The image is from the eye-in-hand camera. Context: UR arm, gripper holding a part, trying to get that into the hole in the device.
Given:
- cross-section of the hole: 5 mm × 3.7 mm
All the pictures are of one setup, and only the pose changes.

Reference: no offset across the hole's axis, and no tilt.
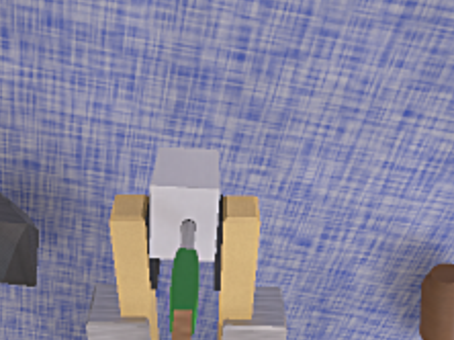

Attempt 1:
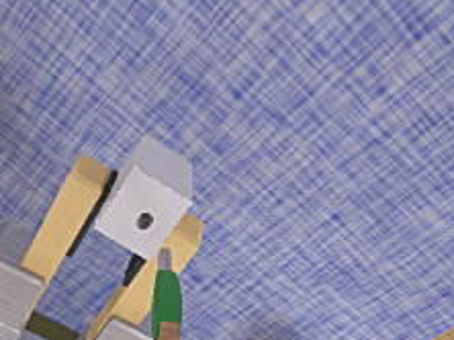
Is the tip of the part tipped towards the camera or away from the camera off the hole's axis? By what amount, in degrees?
away, 5°

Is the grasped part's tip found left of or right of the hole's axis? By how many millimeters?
right, 6 mm

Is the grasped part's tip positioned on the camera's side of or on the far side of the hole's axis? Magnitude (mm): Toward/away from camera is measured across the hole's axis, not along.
far side, 7 mm

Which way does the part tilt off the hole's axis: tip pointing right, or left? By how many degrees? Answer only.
left, 3°

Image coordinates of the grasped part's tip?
(164, 255)

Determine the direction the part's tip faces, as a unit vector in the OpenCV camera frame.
[-0.02, -0.39, 0.92]

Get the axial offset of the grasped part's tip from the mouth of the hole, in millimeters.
3 mm

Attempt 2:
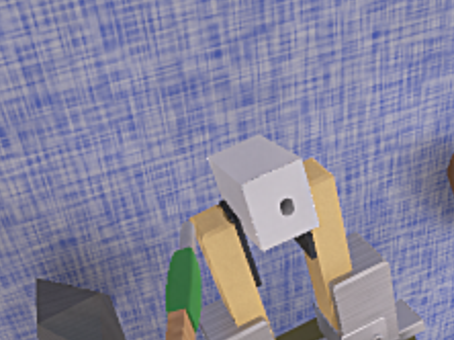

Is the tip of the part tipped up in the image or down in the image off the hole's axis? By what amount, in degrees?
up, 5°

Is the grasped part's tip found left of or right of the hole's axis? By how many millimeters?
left, 26 mm

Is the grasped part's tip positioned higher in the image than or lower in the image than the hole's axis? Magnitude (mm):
lower, 3 mm

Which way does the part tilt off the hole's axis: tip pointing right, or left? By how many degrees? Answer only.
right, 16°

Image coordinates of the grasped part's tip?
(188, 228)

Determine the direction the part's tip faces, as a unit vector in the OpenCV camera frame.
[0.06, -0.49, 0.87]

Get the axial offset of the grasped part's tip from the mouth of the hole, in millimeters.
1 mm

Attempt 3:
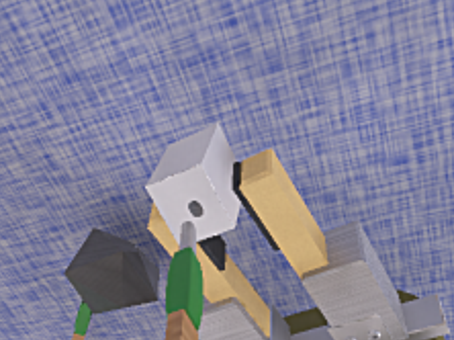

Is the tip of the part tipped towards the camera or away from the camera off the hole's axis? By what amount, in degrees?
away, 7°

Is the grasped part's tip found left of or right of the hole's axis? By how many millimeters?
0 mm

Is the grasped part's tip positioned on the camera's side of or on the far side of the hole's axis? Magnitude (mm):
0 mm

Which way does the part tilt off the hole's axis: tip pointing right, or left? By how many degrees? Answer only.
left, 7°

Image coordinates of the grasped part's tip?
(189, 228)

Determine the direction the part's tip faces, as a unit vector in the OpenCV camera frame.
[0.06, -0.49, 0.87]

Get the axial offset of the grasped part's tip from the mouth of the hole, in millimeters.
10 mm

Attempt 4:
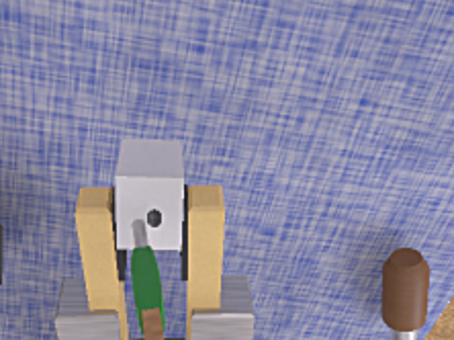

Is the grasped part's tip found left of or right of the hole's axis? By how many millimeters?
left, 4 mm

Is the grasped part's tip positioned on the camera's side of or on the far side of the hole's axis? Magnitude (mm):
far side, 1 mm

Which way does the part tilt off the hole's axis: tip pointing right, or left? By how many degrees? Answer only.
left, 6°

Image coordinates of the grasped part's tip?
(139, 226)

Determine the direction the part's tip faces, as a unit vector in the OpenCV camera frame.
[-0.11, -0.49, 0.86]

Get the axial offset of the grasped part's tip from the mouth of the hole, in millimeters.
2 mm

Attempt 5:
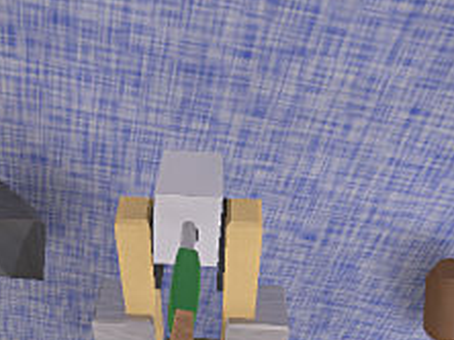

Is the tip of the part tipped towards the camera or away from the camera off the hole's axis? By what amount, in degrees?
away, 3°

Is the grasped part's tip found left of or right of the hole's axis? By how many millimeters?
left, 1 mm

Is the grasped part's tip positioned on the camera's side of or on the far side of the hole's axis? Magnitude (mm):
camera's side, 3 mm

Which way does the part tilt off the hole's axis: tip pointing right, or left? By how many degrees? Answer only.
left, 1°

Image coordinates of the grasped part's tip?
(188, 228)

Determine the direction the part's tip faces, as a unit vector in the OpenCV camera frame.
[0.06, -0.49, 0.87]

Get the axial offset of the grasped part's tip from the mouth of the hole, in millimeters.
1 mm

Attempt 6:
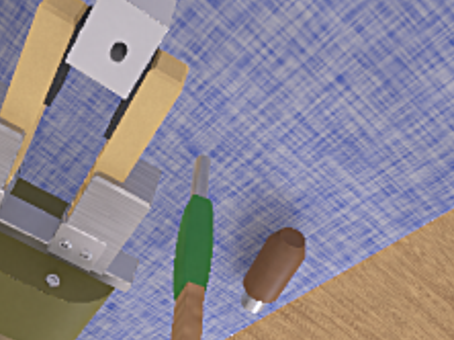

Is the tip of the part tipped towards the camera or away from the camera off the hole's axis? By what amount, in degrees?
towards, 10°

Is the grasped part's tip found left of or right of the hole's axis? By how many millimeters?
right, 25 mm

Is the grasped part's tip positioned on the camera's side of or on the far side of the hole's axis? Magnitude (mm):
far side, 14 mm

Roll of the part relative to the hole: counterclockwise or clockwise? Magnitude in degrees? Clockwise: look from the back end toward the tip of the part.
counterclockwise, 10°

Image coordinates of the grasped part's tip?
(201, 162)

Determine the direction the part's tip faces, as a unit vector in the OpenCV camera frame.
[0.10, -0.71, 0.70]

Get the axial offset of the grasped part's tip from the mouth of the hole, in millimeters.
16 mm

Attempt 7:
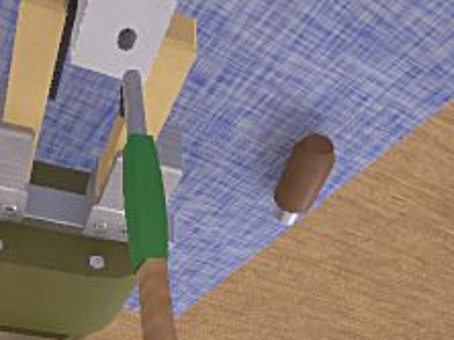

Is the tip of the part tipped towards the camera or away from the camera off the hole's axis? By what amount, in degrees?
towards, 18°

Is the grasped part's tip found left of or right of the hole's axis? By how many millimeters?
0 mm

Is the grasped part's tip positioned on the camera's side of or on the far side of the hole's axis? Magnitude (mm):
far side, 2 mm

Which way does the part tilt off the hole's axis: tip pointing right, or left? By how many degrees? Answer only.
left, 2°

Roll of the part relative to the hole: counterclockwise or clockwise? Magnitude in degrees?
counterclockwise, 4°

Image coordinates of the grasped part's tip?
(130, 77)

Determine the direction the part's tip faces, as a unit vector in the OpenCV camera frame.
[-0.11, -0.91, 0.40]

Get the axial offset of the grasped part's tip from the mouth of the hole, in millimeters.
12 mm
